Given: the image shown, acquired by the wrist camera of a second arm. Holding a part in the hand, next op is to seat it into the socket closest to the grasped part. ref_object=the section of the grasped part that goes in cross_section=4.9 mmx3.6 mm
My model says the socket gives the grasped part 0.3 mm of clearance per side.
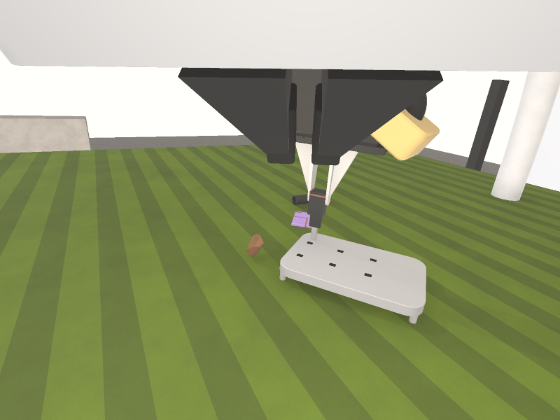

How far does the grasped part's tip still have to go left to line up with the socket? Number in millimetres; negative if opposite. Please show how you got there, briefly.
Tip at (313, 239), socket at (309, 243)
Gap along the axis ≈ 0.2 mm
Pushed straight in, it lands at (313, 239)
Its miss has a component of 3.1 px right
Scale that way ≈ 1.05 px/mm
Offset = 3.1 / 1.05 = 3.0 mm
So: 3.0
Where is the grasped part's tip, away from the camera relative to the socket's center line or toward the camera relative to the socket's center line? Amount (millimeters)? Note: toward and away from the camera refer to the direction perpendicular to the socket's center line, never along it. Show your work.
Tip at (313, 239), socket at (309, 243)
Gap along the axis ≈ 0.2 mm
Pushed straight in, it lands at (313, 239)
Its miss has a component of 3.9 px away from the camera
Scale that way ≈ 0.48 px/mm
Offset = 3.9 / 0.48 = 8.1 mm
So: away, 8.1 mm
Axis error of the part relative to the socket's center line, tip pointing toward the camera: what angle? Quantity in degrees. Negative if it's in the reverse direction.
0
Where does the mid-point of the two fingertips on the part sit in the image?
(318, 202)
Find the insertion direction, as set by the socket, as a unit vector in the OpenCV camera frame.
[-0.07, 0.92, 0.38]
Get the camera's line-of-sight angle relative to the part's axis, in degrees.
63°
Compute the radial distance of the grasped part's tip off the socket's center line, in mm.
8.5 mm
